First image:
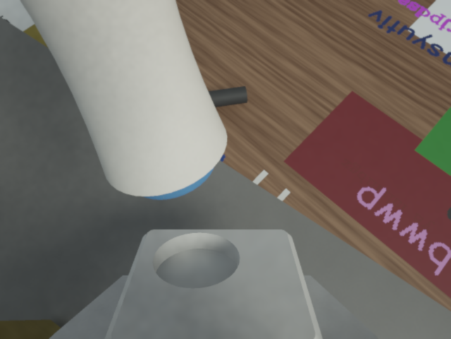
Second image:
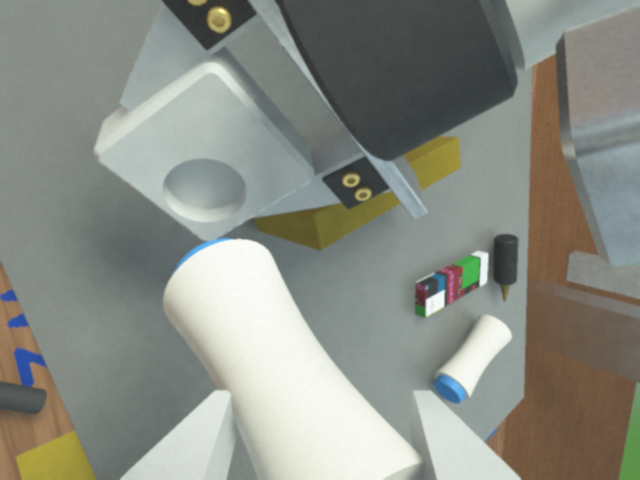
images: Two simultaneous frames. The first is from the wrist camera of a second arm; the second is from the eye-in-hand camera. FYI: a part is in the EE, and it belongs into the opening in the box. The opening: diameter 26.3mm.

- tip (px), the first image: (172, 165)
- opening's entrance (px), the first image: (196, 257)
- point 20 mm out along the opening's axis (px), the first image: (194, 199)
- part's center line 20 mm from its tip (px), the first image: (146, 104)
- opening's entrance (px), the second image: (205, 192)
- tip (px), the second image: (213, 273)
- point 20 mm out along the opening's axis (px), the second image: (203, 236)
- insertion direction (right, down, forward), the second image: [-0.13, -0.71, 0.69]
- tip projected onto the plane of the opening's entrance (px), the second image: (214, 204)
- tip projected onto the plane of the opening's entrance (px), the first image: (178, 254)
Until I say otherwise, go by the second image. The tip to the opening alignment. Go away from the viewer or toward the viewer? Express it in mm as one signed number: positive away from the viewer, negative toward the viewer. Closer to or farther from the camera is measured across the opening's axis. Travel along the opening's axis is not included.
-5.0
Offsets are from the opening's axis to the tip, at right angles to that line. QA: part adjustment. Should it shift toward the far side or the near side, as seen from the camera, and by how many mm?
Near side, 5.0 mm
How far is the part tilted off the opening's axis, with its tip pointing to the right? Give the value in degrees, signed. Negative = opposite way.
-23
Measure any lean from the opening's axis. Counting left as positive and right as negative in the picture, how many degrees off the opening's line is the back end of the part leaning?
-23°
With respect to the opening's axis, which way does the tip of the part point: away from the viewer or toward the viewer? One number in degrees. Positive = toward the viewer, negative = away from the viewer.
-7
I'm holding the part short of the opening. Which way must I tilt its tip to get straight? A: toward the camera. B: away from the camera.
A
